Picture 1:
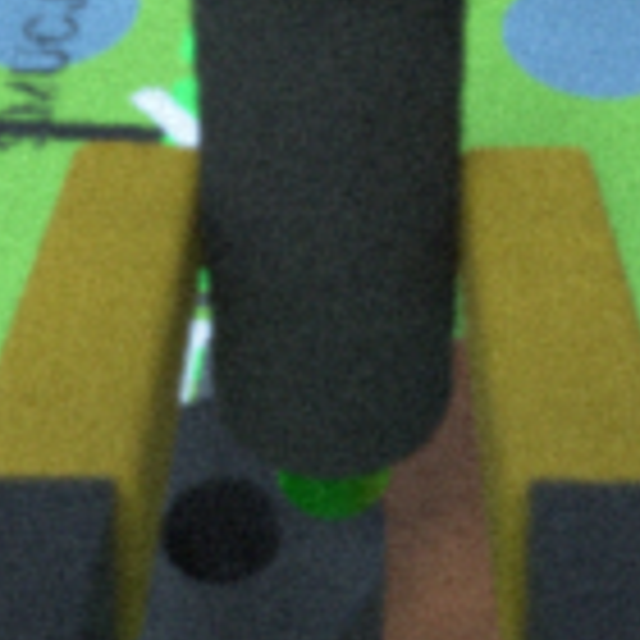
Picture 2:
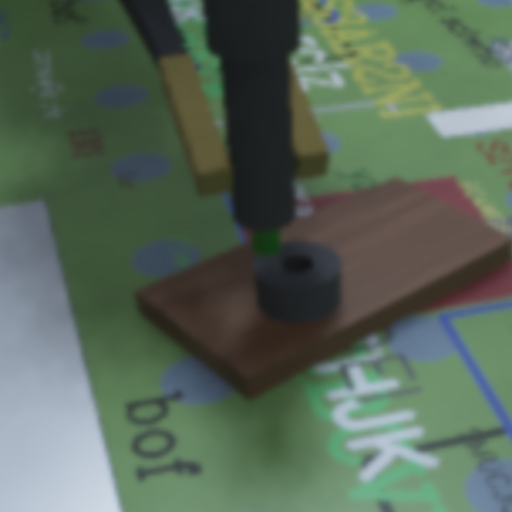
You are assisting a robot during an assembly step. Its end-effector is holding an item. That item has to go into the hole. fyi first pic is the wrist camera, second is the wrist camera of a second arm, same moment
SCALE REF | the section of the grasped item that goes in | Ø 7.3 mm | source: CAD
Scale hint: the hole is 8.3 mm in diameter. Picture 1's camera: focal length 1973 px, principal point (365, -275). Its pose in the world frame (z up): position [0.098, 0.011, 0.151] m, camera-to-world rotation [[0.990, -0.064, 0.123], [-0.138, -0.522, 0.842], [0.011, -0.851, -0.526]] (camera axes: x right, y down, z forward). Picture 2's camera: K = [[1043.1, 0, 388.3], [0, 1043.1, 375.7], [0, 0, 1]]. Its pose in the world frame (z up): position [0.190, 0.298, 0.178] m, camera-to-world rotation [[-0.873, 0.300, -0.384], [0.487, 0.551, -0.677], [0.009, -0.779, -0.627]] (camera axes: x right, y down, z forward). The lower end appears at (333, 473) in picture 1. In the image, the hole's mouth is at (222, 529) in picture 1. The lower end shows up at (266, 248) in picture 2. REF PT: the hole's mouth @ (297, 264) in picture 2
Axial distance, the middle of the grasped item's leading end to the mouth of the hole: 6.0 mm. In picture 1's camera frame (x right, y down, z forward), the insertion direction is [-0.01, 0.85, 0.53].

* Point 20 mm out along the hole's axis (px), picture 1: (213, 322)
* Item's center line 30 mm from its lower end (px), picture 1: (330, 130)
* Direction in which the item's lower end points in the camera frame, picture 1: [0.00, 0.85, 0.53]
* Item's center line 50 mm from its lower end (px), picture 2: (253, 48)
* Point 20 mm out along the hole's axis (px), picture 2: (293, 192)
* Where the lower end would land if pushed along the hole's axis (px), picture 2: (268, 269)
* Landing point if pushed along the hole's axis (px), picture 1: (333, 531)

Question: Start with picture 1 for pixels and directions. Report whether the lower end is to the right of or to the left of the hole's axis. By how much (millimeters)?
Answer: Right, 7.4 mm
